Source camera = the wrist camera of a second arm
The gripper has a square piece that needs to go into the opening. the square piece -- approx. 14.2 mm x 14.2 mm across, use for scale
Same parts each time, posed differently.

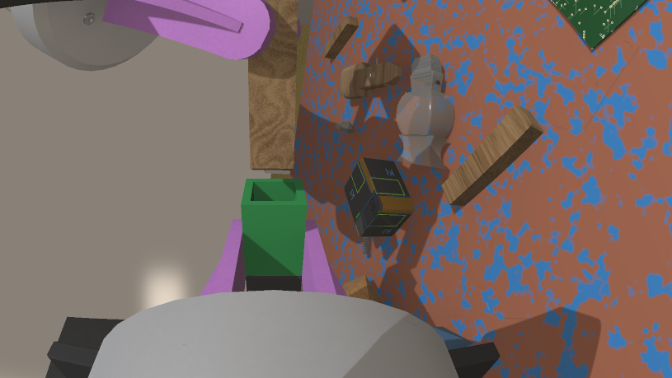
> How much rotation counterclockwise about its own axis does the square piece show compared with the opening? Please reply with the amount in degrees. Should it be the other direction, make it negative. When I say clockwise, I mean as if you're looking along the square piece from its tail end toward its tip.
0

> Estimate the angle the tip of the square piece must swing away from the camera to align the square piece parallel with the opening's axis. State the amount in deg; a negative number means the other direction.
0

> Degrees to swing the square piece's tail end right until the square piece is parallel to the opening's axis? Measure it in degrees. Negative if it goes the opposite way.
0

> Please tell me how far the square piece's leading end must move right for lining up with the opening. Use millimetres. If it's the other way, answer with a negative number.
0.7

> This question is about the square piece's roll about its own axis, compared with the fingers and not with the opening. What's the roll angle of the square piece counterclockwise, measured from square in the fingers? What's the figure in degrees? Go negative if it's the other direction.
22
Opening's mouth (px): [274, 190]
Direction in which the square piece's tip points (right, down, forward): [-0.01, 0.83, 0.55]

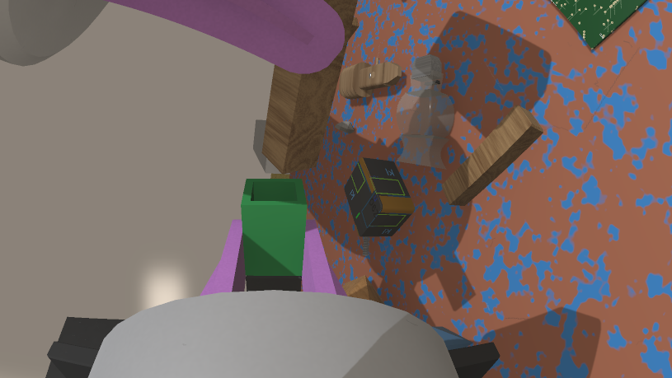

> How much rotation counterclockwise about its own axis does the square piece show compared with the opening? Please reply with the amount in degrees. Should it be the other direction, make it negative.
31

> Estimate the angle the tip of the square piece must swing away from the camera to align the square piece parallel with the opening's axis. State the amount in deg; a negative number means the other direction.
-12

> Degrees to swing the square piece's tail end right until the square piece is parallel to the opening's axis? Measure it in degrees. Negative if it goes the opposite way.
-8

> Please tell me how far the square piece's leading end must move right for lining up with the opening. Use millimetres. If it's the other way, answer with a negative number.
-5.0

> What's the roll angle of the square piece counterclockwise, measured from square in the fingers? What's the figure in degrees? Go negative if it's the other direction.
25
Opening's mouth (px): [274, 190]
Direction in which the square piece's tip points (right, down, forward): [-0.14, 0.69, 0.71]

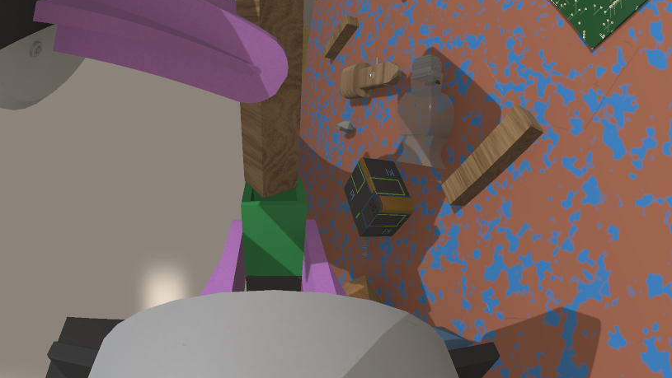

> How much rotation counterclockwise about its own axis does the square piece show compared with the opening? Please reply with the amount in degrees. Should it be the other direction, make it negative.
31

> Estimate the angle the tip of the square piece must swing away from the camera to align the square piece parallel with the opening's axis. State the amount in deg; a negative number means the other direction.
-7

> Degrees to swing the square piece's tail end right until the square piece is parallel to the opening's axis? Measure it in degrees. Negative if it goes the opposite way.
0

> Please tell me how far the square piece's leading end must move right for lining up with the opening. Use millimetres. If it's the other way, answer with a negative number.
1.3

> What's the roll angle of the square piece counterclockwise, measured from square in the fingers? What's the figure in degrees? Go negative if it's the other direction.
32
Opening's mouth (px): [274, 190]
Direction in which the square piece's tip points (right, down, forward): [0.00, 0.76, 0.65]

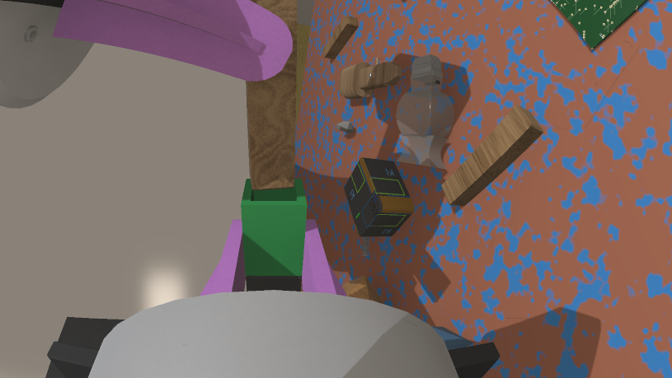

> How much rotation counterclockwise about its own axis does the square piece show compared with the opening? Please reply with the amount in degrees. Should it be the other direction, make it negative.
7

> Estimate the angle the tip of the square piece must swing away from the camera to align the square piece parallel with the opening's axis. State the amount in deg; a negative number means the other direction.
-1

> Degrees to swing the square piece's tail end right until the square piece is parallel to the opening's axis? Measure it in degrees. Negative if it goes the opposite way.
1

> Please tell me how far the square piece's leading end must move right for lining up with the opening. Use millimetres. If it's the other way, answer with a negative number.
1.2

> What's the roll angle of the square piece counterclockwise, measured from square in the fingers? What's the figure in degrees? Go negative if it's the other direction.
0
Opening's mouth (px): [274, 190]
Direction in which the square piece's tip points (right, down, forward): [0.00, 0.82, 0.58]

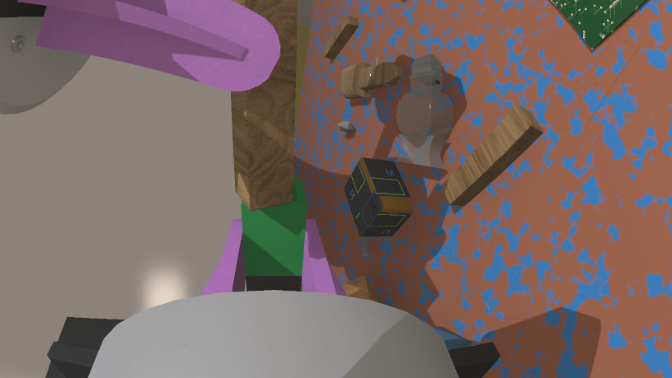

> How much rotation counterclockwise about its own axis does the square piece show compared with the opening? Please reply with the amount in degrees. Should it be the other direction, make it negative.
24

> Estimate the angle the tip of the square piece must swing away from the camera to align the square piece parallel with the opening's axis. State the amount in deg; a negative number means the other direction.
0

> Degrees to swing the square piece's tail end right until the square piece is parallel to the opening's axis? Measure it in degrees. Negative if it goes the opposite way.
0

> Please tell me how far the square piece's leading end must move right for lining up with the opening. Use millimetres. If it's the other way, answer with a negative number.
3.8

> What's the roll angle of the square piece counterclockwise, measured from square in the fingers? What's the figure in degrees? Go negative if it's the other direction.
24
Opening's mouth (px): [274, 190]
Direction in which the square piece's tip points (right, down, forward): [-0.01, 0.83, 0.55]

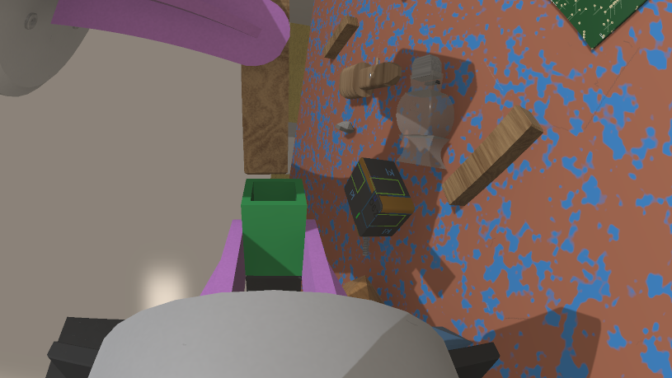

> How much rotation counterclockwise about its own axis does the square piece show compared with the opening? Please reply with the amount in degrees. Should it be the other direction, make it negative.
0

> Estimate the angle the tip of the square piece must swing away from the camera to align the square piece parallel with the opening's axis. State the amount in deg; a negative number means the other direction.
3

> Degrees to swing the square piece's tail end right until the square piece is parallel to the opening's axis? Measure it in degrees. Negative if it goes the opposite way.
0

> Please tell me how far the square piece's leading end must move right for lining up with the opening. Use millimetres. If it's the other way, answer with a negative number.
2.7

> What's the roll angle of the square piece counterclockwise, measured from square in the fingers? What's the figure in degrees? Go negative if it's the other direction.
-10
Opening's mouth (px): [274, 190]
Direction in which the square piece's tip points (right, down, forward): [0.00, 0.86, 0.51]

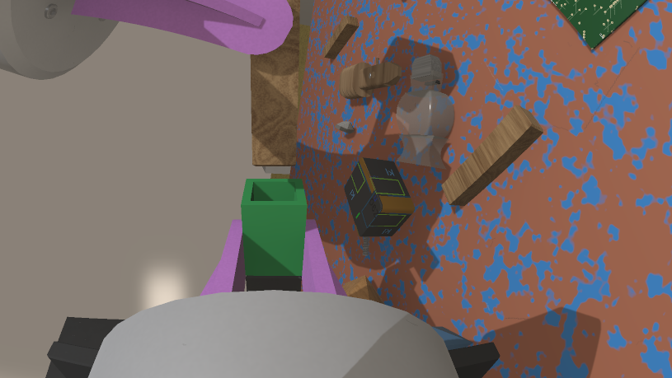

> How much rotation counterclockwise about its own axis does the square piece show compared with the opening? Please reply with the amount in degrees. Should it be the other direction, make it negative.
0

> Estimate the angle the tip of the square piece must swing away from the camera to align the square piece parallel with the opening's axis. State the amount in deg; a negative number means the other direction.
0

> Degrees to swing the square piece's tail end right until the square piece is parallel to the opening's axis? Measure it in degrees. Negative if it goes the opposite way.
0

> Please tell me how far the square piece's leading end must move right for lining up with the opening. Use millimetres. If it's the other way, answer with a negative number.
0.0

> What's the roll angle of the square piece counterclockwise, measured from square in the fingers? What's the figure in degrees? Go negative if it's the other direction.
0
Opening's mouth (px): [274, 190]
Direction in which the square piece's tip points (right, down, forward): [-0.01, 0.83, 0.55]

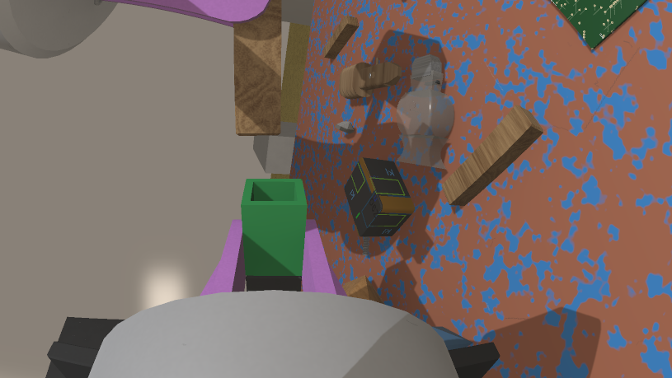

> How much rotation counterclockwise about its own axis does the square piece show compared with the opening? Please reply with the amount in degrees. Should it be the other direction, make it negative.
-1

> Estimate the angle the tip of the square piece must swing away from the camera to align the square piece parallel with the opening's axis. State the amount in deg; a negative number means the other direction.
3

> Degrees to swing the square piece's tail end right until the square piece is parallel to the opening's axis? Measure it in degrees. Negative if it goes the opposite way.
0

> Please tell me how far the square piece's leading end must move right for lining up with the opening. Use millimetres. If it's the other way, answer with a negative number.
5.0
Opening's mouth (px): [274, 190]
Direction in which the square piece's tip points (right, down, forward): [-0.01, 0.86, 0.50]
